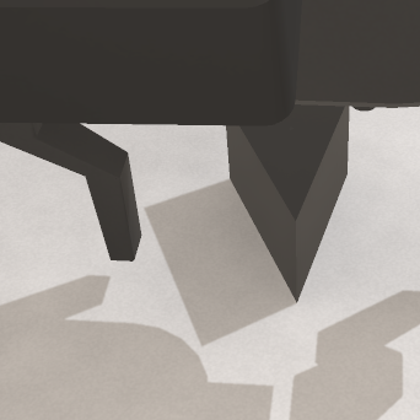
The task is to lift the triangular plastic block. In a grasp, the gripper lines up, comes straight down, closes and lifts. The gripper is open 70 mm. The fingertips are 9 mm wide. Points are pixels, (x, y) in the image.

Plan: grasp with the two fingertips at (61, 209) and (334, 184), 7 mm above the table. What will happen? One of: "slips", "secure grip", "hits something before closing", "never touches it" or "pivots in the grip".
hits something before closing
